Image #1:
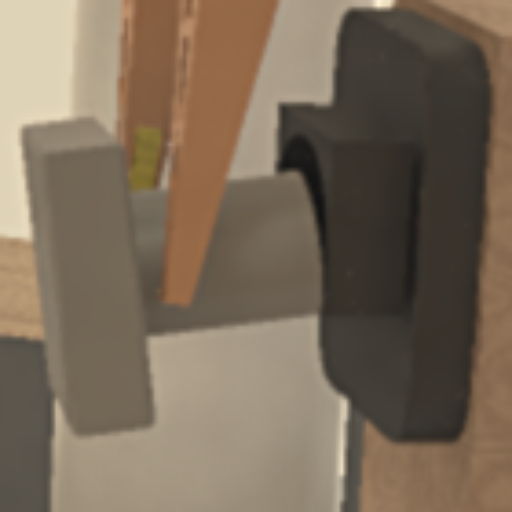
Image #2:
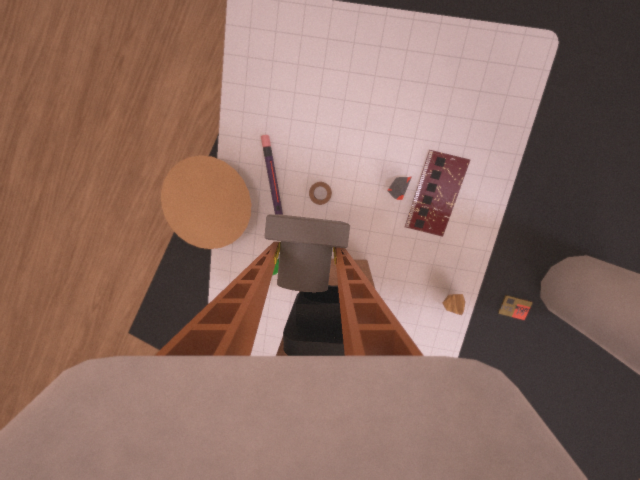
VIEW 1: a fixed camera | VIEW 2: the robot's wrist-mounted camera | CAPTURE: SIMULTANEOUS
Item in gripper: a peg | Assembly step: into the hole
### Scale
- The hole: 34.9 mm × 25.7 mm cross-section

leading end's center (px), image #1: (305, 243)
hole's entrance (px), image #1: (300, 206)
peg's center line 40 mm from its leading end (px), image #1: (73, 273)
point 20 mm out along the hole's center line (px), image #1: (189, 205)
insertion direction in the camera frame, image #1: [0.98, 0.00, 0.22]
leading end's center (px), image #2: (302, 286)
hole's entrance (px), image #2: (330, 294)
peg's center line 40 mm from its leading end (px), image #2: (308, 226)
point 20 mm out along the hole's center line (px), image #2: (330, 265)
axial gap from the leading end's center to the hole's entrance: 3.6 mm
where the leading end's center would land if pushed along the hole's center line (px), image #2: (302, 291)
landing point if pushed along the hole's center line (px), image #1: (325, 243)

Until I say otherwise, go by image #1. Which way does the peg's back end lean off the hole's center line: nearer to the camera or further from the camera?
further

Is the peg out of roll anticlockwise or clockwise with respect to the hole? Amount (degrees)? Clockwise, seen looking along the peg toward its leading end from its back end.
anticlockwise, 4.5°

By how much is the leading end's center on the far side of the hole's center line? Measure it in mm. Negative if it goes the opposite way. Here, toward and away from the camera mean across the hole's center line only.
-17.5

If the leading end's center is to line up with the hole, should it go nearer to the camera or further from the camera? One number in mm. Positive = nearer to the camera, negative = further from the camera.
-17.5

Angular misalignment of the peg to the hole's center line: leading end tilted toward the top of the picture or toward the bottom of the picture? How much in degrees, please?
up, 7.6°

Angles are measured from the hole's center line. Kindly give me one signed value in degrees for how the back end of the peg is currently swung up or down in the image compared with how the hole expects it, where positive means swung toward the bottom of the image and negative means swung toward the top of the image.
+7.6°
